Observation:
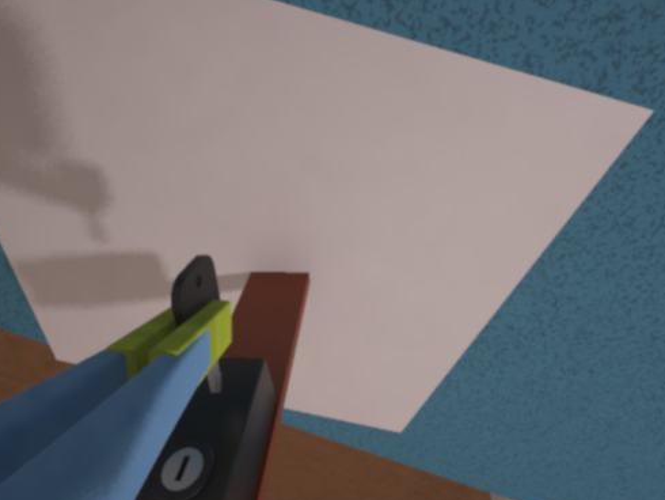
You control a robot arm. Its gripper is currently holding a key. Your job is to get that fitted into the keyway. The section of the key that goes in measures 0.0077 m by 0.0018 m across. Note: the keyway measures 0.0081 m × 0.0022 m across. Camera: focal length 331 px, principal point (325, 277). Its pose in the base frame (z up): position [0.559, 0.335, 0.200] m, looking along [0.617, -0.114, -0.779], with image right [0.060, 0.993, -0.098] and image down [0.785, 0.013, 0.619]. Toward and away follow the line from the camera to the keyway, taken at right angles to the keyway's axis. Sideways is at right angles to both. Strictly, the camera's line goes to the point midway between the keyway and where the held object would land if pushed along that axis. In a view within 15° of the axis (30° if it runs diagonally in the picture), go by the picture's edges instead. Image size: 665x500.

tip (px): (218, 390)
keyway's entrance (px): (182, 468)
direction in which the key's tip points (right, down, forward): [0.00, 0.88, 0.48]
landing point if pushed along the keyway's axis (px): (222, 399)
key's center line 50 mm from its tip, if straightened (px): (174, 293)
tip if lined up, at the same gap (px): (176, 459)
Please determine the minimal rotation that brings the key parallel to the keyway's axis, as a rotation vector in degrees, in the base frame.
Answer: [0, 10, 3]
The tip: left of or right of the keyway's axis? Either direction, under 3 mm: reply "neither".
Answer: right
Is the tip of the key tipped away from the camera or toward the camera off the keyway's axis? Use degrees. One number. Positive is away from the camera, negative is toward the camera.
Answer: -5
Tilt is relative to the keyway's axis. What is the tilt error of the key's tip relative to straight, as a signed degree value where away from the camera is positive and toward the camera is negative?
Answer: -5°
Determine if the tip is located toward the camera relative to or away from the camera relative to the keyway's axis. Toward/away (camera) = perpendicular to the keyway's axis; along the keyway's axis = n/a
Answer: away
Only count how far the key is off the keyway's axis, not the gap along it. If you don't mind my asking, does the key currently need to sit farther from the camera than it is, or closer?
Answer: closer
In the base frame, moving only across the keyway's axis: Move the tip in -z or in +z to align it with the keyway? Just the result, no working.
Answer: +z
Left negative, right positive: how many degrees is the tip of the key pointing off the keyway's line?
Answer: -9°
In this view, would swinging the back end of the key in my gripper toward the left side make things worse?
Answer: No
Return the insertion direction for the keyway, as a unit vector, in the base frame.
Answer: [1.00, 0.00, 0.00]
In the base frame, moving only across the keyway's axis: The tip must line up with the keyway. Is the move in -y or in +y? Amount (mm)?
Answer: -y, 4.9 mm
